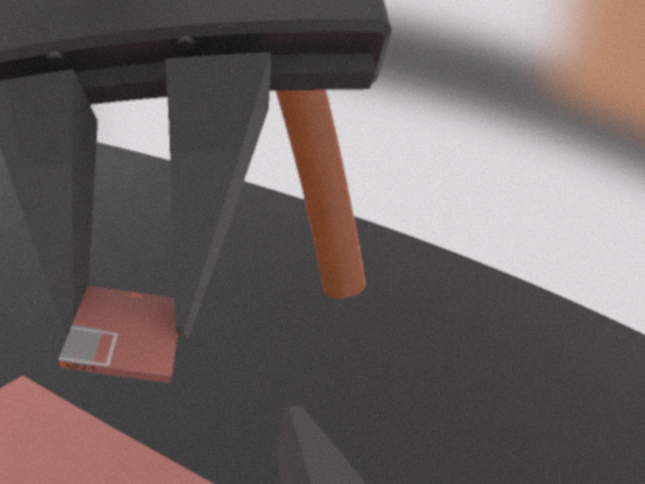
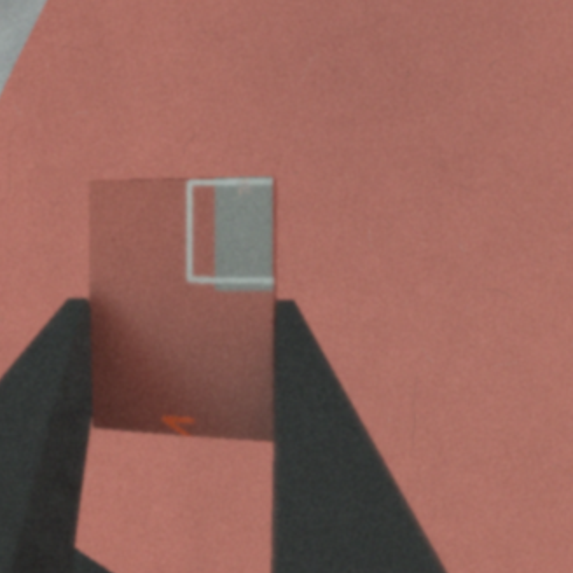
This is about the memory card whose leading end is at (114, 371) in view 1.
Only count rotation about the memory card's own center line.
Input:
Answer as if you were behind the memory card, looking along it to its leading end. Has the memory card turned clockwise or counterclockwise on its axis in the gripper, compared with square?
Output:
Counterclockwise
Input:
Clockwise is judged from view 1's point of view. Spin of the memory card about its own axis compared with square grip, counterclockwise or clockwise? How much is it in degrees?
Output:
12° clockwise
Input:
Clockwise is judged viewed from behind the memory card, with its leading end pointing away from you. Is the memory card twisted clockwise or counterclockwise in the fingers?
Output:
Counterclockwise
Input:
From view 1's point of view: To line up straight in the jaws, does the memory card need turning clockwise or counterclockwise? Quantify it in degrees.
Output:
12° counterclockwise
